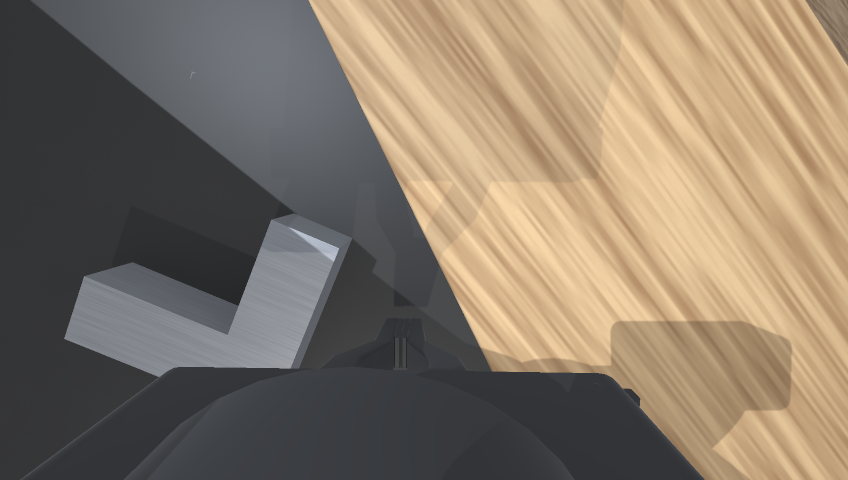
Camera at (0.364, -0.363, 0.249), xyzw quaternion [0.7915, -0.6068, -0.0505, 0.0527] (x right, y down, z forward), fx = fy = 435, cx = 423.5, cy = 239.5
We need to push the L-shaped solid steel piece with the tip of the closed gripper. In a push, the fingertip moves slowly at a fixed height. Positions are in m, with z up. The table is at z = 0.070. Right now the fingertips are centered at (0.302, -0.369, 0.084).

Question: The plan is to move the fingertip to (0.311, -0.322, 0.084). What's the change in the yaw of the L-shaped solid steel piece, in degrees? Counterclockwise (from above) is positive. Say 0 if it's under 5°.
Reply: 17

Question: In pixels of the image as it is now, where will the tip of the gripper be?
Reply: (293, 282)

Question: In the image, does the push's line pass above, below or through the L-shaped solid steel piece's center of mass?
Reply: Above it
